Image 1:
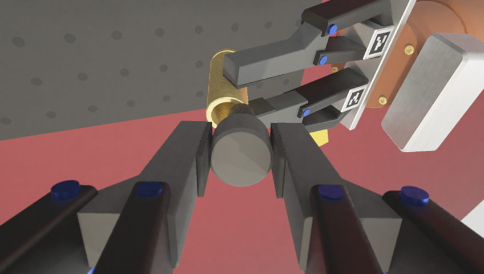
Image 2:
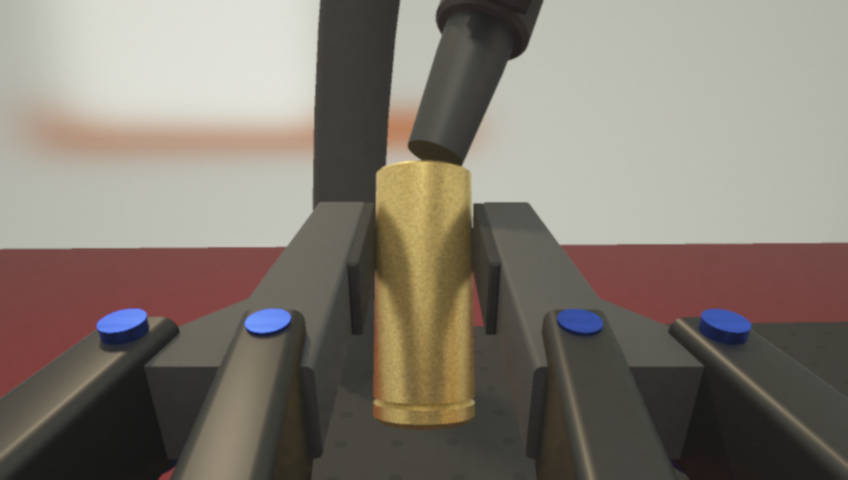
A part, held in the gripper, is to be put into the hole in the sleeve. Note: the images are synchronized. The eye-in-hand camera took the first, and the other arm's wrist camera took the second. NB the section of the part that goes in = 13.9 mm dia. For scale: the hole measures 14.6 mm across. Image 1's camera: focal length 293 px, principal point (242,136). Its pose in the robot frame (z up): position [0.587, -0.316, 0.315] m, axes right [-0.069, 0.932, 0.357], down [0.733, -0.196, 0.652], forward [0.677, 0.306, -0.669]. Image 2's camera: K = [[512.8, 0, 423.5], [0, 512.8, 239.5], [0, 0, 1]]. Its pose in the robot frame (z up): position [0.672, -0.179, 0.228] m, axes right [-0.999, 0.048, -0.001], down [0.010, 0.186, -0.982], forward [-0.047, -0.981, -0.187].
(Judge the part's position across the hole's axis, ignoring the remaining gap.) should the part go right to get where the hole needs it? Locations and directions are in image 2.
no

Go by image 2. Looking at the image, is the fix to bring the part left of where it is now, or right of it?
The fix is to bring it left.

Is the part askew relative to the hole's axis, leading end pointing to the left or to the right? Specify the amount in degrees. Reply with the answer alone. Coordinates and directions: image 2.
left, 20°

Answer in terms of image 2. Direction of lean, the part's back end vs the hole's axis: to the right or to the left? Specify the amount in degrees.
right, 20°
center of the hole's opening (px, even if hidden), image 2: (424,173)
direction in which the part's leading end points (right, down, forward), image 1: [0.00, -0.37, 0.93]
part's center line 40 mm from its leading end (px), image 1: (240,156)
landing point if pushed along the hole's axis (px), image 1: (241,112)

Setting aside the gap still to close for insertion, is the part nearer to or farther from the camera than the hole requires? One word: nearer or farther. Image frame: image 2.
nearer

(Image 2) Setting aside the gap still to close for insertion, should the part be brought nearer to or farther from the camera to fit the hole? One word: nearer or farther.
farther
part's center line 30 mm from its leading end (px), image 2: (484,22)
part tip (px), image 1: (241,115)
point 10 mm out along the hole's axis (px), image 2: (424,125)
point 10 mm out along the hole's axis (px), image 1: (227,130)
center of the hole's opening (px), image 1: (227,115)
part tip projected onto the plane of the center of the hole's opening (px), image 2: (434,165)
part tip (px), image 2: (434,155)

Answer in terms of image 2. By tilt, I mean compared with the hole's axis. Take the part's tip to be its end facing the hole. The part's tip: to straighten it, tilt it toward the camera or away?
Away, by 5°.
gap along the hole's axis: 2.0 mm
